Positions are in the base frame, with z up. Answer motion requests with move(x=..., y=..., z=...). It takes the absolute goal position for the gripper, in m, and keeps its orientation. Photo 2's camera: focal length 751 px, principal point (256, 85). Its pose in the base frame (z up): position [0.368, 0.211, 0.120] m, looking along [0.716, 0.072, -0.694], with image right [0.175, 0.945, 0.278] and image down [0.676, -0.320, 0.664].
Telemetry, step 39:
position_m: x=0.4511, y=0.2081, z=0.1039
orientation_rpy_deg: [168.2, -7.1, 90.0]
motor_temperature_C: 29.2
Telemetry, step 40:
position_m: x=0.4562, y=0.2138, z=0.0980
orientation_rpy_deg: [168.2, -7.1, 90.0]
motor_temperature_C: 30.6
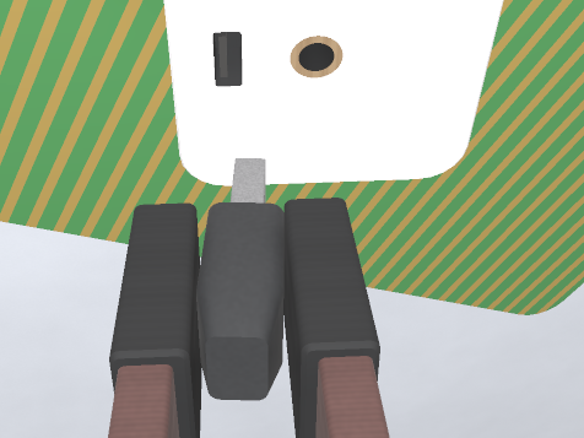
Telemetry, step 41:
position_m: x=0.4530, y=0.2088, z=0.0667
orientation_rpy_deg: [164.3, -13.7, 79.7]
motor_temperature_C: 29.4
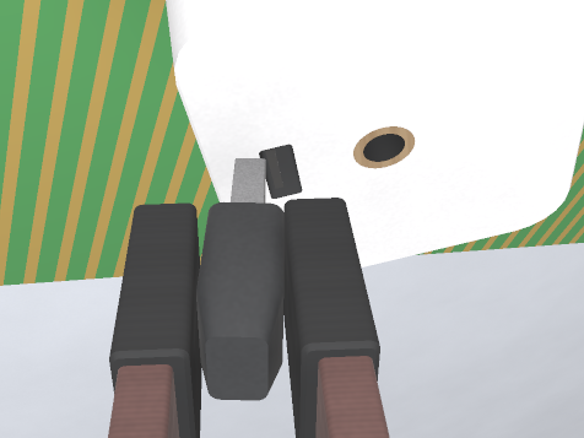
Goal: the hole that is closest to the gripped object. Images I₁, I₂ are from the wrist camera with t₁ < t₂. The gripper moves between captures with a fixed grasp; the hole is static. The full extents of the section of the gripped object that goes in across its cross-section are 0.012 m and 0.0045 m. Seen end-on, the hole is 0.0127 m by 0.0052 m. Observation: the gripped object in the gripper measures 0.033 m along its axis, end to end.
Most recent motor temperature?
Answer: 29.4 C
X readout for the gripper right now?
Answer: 0.4530 m
